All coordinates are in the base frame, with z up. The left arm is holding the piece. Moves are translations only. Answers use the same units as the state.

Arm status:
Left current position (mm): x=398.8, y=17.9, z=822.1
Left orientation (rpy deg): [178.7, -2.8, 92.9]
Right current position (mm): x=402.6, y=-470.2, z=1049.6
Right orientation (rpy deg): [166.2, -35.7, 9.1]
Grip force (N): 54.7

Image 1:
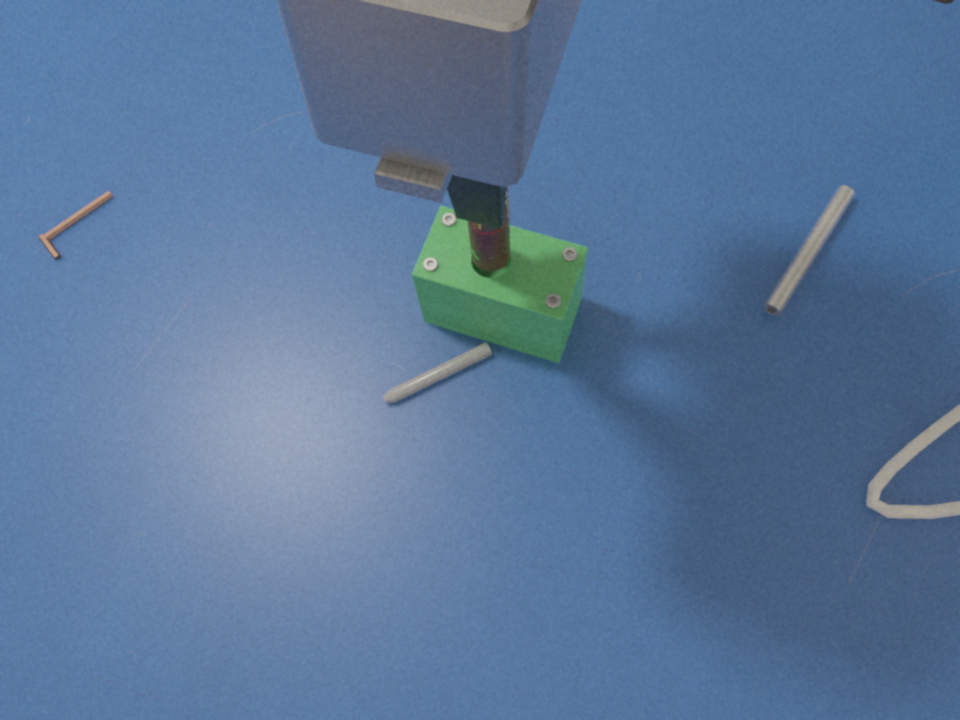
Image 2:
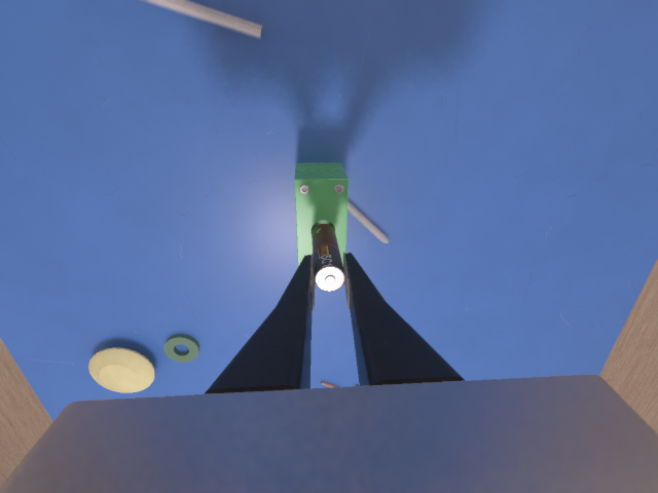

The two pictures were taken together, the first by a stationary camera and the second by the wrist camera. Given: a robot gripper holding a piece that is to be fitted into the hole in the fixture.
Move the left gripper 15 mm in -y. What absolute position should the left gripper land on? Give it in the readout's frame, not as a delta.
x=398.8, y=2.9, z=822.1
